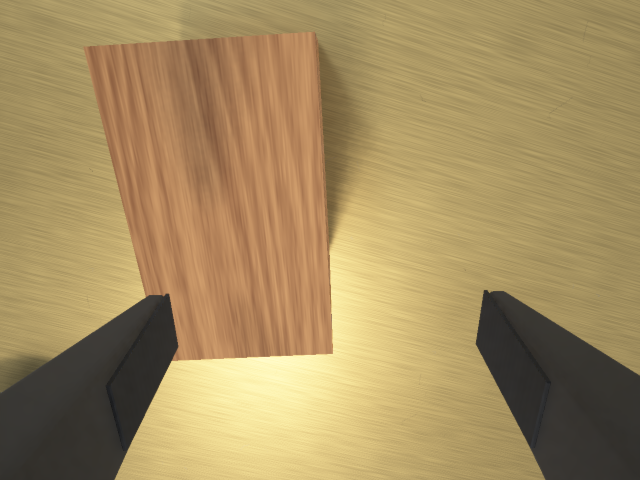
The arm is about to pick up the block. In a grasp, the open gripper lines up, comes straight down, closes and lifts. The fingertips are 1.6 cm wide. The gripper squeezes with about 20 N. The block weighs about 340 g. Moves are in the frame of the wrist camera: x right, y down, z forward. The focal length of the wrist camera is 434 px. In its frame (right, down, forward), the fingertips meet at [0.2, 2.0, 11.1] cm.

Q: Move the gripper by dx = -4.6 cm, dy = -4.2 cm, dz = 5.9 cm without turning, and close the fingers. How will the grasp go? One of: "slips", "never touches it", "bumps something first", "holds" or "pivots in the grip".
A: bumps something first

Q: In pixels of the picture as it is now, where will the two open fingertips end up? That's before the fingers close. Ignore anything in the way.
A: [106, 186] and [304, 184]

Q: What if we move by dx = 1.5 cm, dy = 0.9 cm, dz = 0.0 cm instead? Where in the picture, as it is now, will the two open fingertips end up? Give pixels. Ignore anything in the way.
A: [233, 356] and [539, 353]
